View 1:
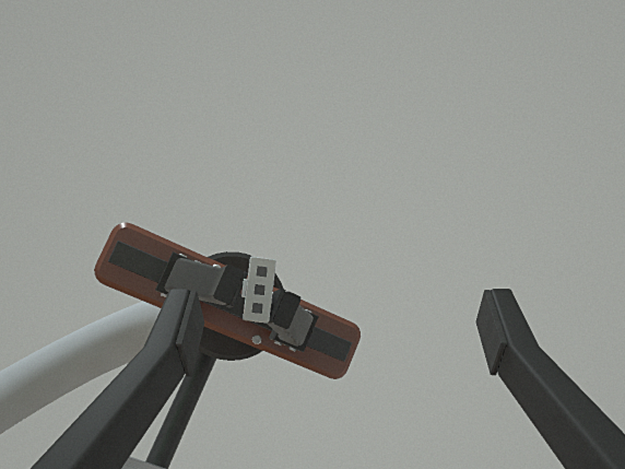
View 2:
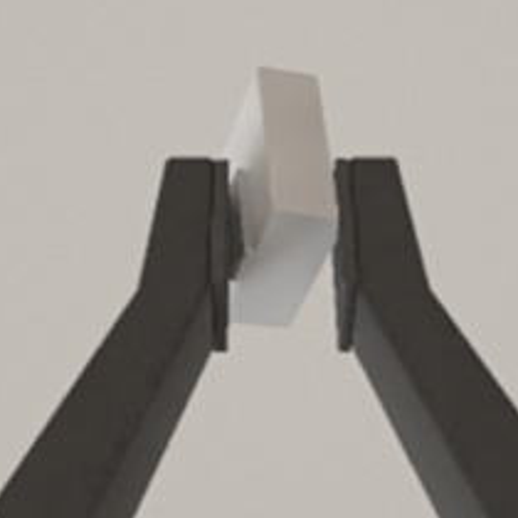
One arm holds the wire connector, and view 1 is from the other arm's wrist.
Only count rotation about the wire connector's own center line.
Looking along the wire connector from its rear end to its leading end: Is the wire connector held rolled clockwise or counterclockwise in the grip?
Clockwise
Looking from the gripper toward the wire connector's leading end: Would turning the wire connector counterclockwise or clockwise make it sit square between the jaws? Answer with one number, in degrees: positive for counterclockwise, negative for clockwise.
+17
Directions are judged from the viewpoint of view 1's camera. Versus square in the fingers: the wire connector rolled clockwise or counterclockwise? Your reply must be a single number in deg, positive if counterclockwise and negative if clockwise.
+17
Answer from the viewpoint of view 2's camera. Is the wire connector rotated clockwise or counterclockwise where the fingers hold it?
Clockwise
